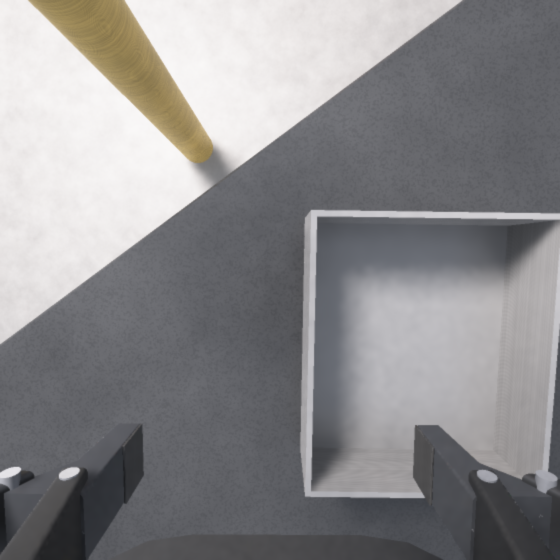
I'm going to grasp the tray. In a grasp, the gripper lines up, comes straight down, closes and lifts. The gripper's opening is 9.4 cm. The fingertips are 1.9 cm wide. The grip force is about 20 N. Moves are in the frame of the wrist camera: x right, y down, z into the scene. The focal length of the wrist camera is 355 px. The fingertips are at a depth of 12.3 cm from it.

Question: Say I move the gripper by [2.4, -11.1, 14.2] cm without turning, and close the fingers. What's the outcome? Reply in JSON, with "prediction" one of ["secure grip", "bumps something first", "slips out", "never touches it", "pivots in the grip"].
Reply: {"prediction": "bumps something first"}

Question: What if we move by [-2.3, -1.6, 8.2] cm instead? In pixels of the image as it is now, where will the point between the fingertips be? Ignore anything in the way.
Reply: [238, 354]

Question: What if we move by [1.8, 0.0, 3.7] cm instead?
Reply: [318, 410]

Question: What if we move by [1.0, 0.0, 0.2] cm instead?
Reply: [305, 448]

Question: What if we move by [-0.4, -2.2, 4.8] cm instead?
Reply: [271, 356]

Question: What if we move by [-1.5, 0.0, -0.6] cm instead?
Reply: [232, 458]

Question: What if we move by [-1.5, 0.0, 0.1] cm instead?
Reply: [236, 448]

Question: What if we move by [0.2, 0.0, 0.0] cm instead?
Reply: [283, 450]

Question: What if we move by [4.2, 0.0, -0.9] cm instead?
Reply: [410, 464]
